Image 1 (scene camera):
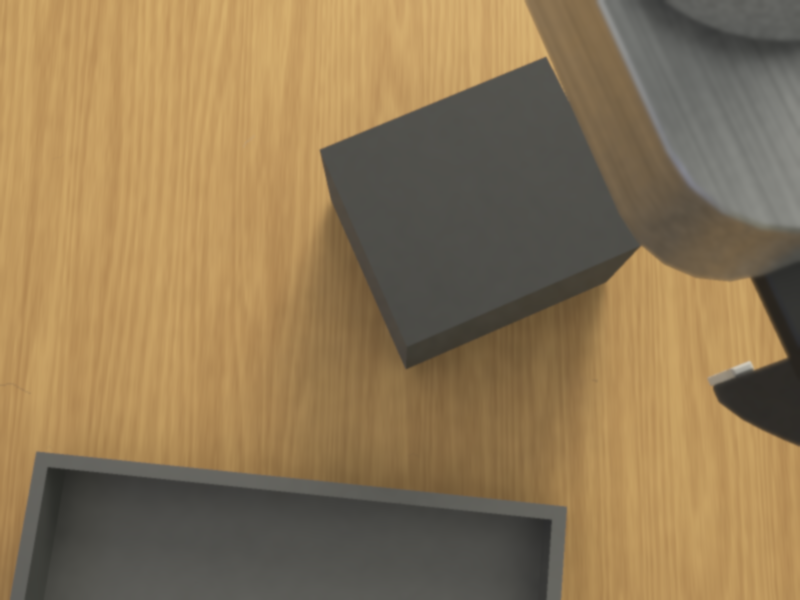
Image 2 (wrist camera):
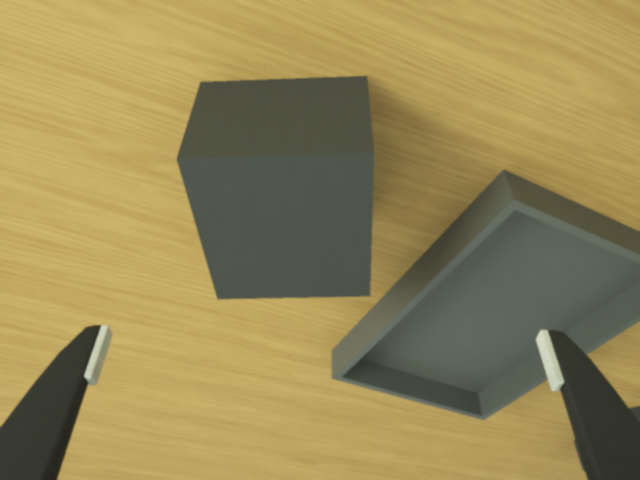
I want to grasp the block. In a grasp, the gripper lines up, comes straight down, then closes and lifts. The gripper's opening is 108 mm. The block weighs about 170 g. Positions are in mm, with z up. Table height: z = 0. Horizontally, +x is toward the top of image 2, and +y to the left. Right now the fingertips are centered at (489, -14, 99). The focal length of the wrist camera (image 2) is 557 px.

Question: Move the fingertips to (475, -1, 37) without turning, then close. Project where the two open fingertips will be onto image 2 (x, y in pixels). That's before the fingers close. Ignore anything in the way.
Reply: (133, 205) and (442, 208)

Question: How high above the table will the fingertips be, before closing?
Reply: 37 mm

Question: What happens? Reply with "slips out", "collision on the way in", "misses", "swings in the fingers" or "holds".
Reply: holds
